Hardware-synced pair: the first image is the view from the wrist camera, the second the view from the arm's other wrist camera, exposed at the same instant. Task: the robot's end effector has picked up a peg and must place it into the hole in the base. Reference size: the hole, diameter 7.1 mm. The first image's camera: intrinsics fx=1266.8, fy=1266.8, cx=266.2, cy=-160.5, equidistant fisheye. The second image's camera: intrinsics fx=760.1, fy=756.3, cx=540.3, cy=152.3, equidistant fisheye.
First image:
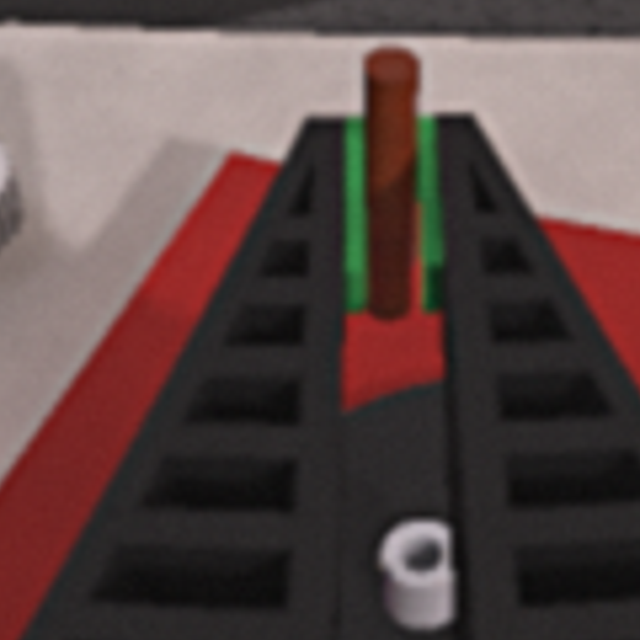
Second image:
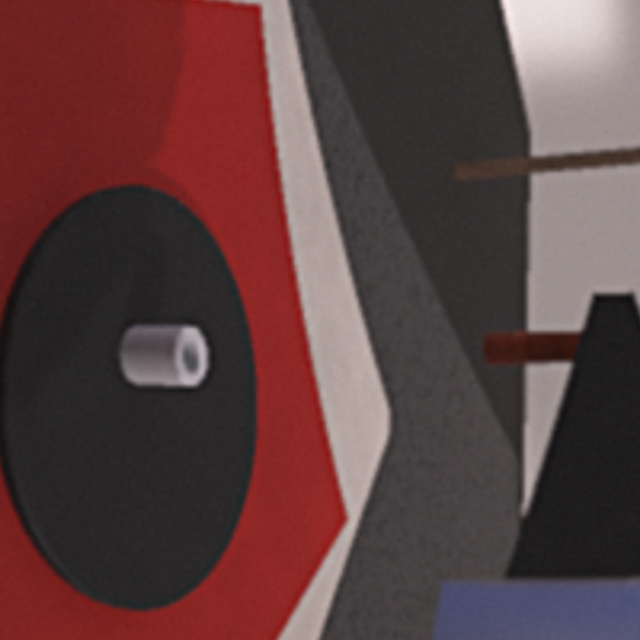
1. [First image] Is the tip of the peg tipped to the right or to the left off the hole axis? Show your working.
Tip at x=388, y=303
30 mm back along its center line: x=390, y=123
If it were straight, that would be at x=377, y=123
The difference has a component of 13.4 px to the right
At about 9.2 px/mm, that's 13.4 / 9.2 = 1.5 mm
Its tail end leans asin(1.5 / 30) = 3° that way, so its tip points to the left
Answer: Left
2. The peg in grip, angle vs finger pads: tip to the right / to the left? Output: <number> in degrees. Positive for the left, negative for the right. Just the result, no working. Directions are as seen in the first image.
0
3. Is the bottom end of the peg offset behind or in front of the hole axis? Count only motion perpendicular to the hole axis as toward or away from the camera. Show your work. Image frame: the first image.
The first image: tip at x=388, y=303, hole at x=421, y=552
The second image: tip at x=486, y=348, hole at x=192, y=356
Let g be the gap along the axis, d the offset away from the first image's camera, and s the offset to the right in the first image
s ≈ -3.3 mm
In the first image it looks 31.4 mm out along the axis: 0.5 g + 0.87 d + 0.01 s = 31.4
In the second image it looks 54.1 mm out along the axis: 0.84 g + 0.4 d + 0.38 s = 54.1
Solving: g = 67.0 mm, d = -2.4 mm
Answer: In front
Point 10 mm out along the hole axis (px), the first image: x=421, y=522
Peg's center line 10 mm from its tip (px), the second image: x=539, y=347
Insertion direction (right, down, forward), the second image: [-0.99, 0.09, 0.11]
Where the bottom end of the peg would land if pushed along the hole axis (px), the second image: x=182, y=352
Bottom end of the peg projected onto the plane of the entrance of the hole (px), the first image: x=401, y=565
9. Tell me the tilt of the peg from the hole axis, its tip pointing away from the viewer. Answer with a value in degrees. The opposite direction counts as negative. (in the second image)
-2
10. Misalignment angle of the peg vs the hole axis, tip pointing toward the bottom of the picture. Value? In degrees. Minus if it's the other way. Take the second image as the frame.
-2
